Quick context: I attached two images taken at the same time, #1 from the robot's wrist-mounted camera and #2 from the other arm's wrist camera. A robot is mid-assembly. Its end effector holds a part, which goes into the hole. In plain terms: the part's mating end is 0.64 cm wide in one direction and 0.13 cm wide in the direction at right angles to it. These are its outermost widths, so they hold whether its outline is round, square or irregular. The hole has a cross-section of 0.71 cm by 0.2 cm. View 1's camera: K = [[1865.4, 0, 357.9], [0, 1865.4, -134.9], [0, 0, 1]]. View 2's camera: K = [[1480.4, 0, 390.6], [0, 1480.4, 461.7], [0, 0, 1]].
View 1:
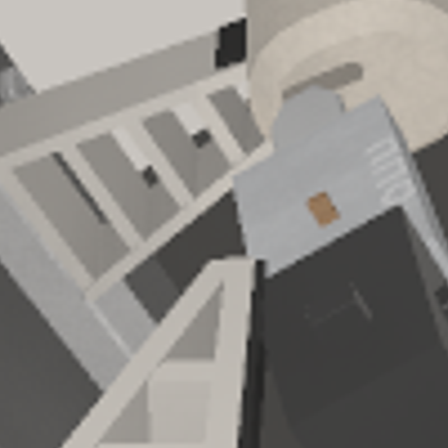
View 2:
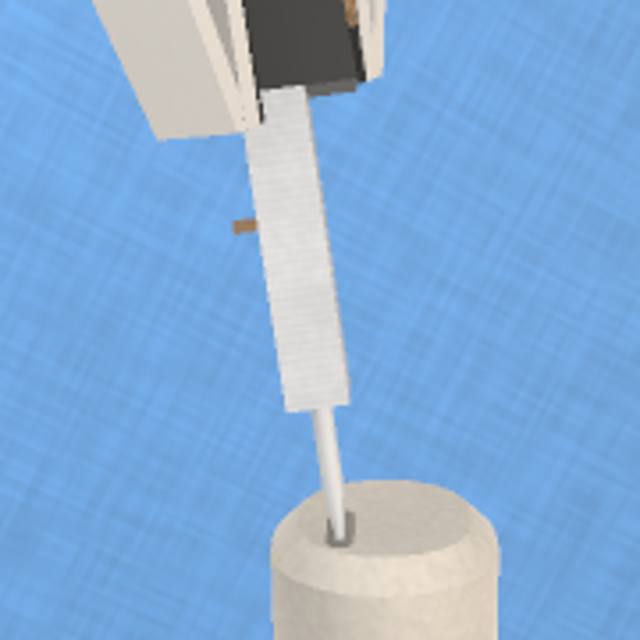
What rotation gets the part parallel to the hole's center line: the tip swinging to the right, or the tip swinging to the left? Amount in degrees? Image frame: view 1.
6 degrees right

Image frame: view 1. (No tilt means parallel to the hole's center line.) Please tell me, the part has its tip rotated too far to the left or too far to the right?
Too far to the left.

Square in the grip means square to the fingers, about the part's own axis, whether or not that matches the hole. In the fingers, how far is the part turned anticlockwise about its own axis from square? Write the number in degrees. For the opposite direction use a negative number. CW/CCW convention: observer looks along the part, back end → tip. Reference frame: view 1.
+28

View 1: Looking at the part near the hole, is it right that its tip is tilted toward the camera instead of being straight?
No

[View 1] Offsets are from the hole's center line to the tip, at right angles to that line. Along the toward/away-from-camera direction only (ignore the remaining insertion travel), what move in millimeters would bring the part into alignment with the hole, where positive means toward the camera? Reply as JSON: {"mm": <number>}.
{"mm": 0.8}

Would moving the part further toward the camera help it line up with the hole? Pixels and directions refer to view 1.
Yes

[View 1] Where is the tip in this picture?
(300, 96)

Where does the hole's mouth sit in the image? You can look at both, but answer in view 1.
(323, 83)

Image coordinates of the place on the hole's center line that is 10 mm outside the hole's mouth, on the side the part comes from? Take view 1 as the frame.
(330, 165)

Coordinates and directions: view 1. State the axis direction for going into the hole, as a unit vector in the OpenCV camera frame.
[-0.07, -0.52, 0.85]

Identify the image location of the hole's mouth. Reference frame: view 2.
(340, 528)

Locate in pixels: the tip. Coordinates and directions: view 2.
(340, 534)

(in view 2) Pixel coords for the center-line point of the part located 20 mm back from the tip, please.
(298, 252)

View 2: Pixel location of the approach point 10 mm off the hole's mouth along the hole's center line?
(338, 395)

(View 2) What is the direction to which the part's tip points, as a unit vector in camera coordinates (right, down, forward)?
[0.14, 0.97, 0.18]

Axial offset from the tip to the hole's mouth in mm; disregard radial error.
0.4 mm

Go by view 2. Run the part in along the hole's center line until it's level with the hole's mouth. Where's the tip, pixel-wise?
(340, 539)

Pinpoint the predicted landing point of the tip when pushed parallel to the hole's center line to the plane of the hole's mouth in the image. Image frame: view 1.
(300, 93)

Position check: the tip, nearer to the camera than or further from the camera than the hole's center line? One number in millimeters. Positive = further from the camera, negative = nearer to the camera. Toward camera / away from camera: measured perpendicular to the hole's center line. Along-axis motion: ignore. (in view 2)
-2.1

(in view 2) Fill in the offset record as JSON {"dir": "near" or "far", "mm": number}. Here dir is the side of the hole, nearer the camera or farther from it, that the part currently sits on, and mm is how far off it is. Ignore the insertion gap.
{"dir": "near", "mm": 2.1}
